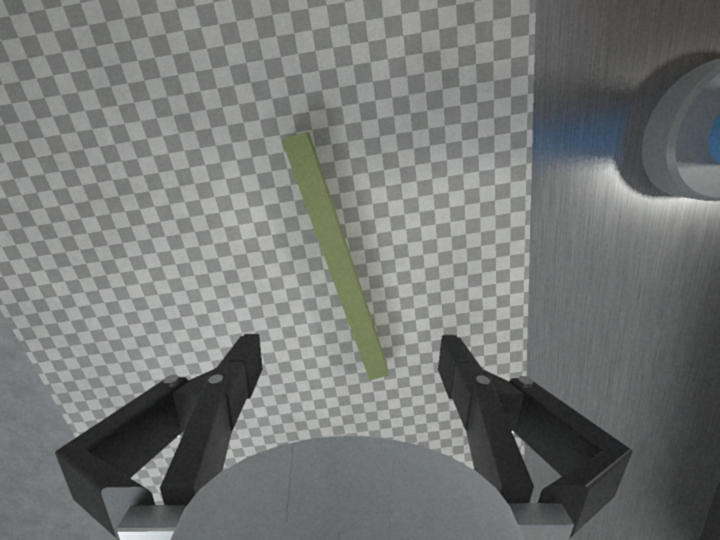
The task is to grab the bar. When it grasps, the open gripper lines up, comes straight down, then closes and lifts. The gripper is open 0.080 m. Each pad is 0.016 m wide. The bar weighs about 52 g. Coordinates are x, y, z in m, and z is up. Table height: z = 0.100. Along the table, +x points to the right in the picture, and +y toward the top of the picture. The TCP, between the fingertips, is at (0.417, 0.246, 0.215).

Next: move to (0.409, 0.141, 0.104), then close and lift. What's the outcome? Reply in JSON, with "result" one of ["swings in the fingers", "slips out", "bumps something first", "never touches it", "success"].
{"result": "never touches it"}

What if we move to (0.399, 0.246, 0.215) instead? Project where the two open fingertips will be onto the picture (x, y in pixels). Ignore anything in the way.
(220, 352) and (398, 353)

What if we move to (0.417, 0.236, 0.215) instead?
(263, 370) and (437, 371)
